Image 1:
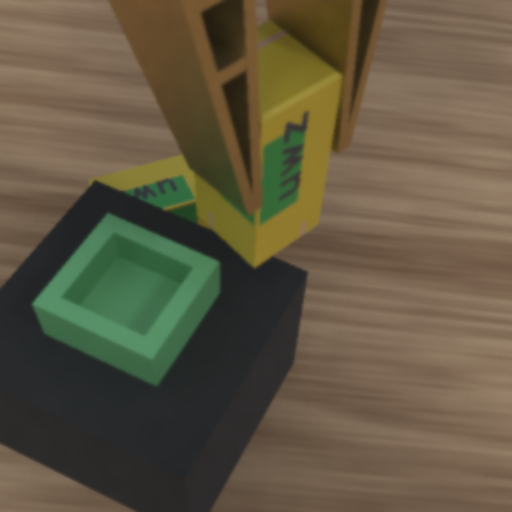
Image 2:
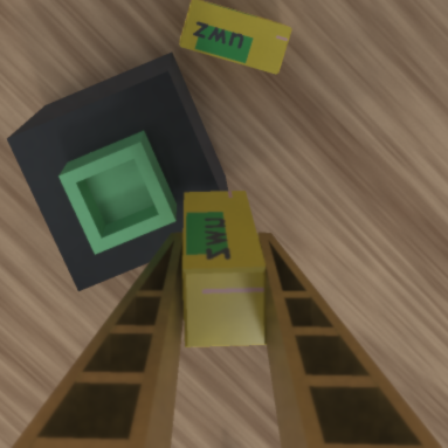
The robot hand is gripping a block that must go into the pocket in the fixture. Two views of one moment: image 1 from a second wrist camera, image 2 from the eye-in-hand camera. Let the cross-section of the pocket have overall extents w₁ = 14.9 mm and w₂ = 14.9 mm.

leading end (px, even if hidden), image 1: (257, 221)
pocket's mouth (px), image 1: (128, 282)
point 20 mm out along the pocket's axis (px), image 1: (110, 191)
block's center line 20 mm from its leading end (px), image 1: (262, 126)
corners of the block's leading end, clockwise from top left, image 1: (201, 217), (260, 180), (313, 226), (254, 266)
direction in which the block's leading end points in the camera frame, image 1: [-0.09, 0.48, 0.87]
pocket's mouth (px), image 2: (117, 198)
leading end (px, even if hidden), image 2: (215, 219)
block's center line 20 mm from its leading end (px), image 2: (221, 272)
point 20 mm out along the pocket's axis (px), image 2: (102, 246)
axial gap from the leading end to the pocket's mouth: 2.0 mm
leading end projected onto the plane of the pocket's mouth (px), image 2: (214, 215)
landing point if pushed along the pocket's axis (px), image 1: (257, 229)

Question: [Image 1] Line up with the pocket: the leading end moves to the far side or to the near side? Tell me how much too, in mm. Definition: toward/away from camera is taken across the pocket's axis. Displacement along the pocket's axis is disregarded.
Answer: 9.7 mm to the near side

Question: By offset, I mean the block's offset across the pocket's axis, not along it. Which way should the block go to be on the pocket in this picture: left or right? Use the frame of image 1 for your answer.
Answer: left

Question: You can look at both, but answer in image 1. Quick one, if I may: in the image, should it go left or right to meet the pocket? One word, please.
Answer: left

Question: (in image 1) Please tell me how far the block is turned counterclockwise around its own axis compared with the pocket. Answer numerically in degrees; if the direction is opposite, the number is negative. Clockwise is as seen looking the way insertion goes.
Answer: -21

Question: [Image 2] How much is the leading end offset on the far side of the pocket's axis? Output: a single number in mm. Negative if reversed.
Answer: 2.1
